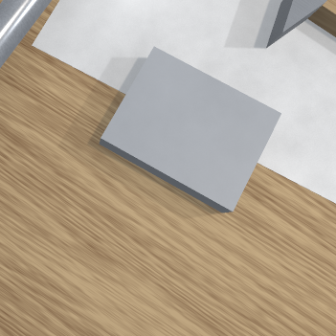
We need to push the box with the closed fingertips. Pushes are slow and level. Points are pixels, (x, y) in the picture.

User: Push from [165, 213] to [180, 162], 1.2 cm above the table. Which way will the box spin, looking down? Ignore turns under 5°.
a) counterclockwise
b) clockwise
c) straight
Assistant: c
